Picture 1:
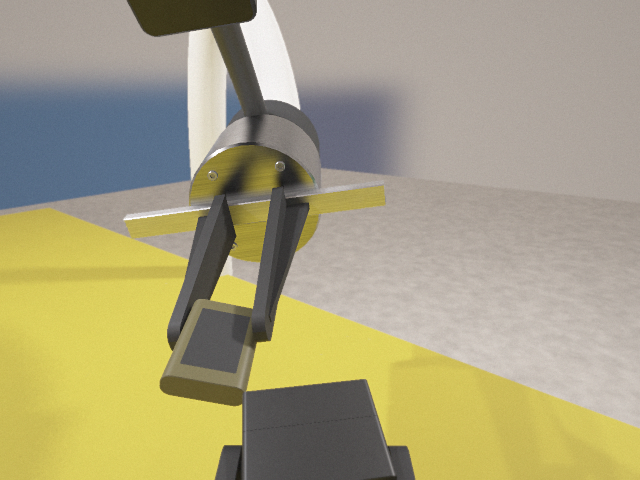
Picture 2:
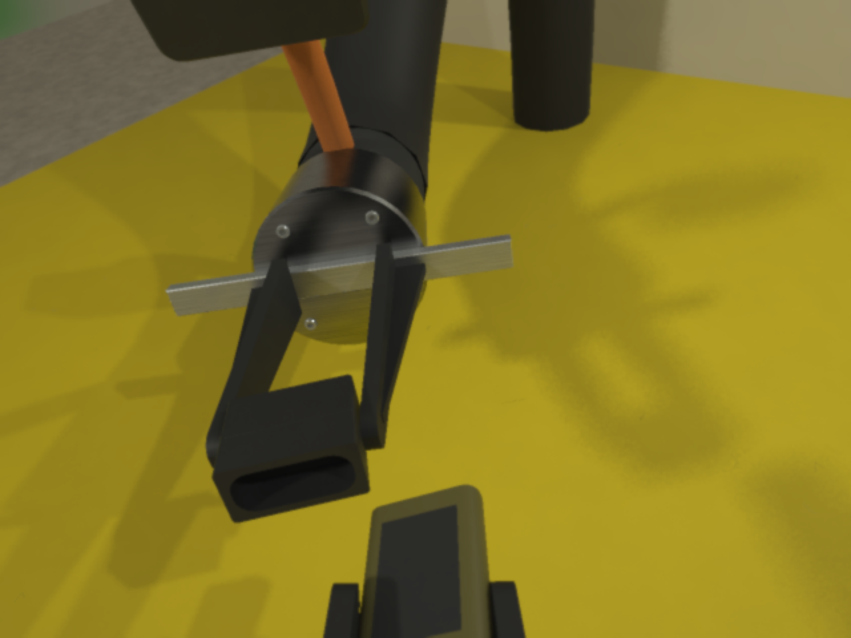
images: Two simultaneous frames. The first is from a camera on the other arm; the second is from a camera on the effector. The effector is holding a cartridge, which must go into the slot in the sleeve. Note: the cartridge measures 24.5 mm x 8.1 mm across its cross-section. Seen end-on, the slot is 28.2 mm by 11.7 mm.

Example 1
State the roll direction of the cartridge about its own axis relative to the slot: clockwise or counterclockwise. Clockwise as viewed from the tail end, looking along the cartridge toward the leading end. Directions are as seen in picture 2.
Counterclockwise
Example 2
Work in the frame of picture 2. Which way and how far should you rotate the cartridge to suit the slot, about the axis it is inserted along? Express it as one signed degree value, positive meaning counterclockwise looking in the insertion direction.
-12°
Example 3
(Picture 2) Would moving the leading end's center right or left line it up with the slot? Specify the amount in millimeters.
28.6 mm left
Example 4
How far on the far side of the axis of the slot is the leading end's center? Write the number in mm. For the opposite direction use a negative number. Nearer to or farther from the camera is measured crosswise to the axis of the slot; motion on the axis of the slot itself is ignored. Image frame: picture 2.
-1.1
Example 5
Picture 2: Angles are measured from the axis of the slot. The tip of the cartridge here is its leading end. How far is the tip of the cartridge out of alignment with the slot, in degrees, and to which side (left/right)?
10 degrees, right
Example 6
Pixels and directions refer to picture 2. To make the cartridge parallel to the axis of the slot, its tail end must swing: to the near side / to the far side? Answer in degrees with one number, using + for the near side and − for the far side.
2
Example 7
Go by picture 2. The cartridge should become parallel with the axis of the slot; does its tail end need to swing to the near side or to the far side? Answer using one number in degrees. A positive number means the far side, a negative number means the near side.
-2
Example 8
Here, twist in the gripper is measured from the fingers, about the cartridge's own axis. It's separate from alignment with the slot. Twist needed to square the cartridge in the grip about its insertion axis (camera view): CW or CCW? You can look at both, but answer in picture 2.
CW
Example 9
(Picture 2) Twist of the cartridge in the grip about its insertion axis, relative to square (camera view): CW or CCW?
CCW
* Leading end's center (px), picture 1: (202,391)
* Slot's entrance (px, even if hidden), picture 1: (306,406)
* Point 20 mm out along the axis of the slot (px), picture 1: (298,353)
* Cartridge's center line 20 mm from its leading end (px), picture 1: (218,343)
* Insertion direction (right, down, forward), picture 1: [0.14, 0.49, -0.86]
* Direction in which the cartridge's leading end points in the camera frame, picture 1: [-0.02, 0.48, -0.88]
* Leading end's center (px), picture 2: (426,507)
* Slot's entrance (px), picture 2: (293,483)
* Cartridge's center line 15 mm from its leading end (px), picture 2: (425,568)
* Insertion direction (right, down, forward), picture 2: [-0.15, -0.48, 0.86]
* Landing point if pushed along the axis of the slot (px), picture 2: (418,467)
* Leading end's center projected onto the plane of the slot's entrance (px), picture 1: (198,428)
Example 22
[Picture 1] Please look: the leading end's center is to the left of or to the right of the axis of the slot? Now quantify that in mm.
28.2 mm left
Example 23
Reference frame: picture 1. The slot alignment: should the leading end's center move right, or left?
Right
